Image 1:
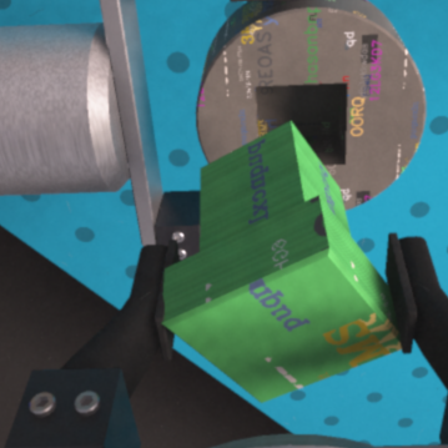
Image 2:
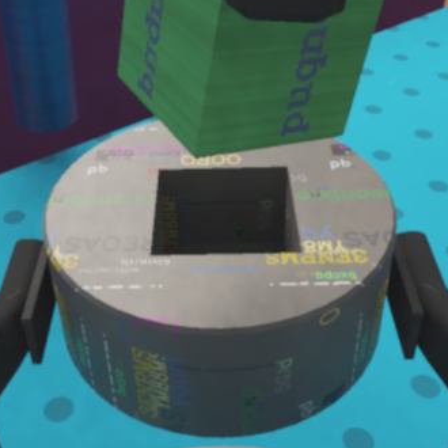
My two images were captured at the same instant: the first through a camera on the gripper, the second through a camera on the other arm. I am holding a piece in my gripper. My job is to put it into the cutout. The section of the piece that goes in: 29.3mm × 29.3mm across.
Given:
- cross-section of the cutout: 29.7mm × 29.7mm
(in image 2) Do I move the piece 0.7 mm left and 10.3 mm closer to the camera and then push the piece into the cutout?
Not yet. That move goes the wrong way. Tilt the piece's tail end 10° left and 4° closer to the camera, pivoting on its leading end. Twist it 29° clockwise, as seen from its tail end. Move the piece 0.7 mm left and 10.3 mm farther from the camera. Then slide it straight in.

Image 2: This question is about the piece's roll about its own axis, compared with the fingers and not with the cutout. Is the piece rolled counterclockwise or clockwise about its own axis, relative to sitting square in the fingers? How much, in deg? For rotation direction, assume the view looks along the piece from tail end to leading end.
counterclockwise, 29°

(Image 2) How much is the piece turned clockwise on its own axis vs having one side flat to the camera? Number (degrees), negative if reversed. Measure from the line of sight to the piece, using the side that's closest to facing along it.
-36

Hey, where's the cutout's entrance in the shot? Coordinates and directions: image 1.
[301, 126]

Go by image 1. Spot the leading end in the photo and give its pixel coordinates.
[271, 176]

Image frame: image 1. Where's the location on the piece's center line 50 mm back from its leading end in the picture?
[288, 318]

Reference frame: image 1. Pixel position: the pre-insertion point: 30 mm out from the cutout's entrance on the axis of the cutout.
[307, 172]

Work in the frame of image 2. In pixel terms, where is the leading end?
[226, 108]

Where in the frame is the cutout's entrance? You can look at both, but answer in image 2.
[224, 207]

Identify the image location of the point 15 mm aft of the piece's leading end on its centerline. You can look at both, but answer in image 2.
[241, 27]

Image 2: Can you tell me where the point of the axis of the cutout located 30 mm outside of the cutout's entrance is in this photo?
[222, 82]

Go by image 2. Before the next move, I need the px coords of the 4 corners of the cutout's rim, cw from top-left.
[158, 169], [287, 166], [302, 253], [150, 255]

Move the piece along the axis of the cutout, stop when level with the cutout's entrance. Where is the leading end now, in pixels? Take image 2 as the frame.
[228, 239]

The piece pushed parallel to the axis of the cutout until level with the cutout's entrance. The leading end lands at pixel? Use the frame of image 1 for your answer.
[270, 129]
